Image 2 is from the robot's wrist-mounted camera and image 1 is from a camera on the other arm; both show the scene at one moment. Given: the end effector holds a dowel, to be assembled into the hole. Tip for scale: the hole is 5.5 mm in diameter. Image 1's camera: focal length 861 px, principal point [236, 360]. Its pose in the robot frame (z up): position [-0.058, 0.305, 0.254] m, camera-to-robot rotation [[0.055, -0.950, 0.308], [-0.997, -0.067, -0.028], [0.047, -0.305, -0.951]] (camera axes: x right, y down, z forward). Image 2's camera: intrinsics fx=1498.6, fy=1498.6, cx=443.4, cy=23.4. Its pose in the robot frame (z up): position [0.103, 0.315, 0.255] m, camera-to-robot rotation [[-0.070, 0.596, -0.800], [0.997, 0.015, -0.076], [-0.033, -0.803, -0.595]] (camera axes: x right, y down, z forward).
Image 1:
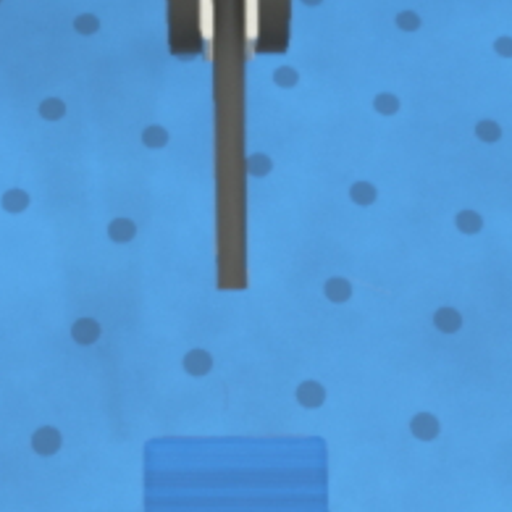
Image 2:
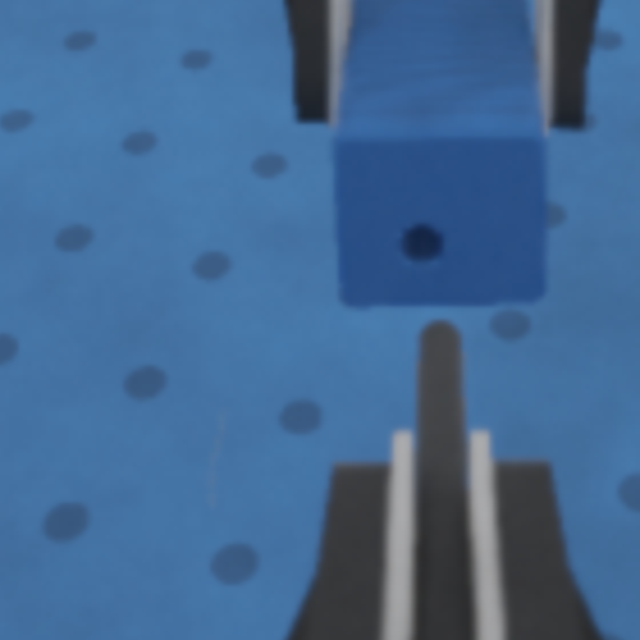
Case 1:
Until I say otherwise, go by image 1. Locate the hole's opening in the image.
[248, 436]

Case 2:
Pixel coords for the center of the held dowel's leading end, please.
[232, 289]

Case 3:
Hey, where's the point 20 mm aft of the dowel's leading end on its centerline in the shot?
[230, 157]

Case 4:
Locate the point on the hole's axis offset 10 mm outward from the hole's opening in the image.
[247, 371]

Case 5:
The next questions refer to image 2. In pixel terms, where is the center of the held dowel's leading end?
[439, 341]

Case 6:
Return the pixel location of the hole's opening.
[421, 246]

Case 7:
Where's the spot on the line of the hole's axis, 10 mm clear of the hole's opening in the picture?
[420, 291]

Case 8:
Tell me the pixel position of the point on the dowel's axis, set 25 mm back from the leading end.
[441, 447]

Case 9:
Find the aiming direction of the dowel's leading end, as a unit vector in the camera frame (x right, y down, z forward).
[-0.01, -0.18, 0.98]

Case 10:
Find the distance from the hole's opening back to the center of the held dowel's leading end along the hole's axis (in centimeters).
2.3

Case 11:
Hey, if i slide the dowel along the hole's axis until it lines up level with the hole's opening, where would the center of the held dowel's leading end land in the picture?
[440, 231]

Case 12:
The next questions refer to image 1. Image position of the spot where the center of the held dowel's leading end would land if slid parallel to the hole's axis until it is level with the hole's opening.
[233, 436]

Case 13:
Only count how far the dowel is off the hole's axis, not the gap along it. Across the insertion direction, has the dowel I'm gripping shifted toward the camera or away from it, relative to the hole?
It has shifted toward the camera.

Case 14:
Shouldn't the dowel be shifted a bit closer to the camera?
No

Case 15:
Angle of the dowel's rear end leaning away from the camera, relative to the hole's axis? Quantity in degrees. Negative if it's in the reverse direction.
-13

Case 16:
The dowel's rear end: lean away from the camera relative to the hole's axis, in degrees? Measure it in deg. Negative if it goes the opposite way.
-13

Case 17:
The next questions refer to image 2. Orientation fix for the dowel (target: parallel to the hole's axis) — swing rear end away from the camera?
yes

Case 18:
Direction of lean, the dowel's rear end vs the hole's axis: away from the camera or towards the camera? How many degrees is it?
13° towards

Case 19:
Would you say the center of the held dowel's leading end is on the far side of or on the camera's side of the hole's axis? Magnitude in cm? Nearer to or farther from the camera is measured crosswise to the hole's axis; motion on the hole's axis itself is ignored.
0.2 cm to the camera's side
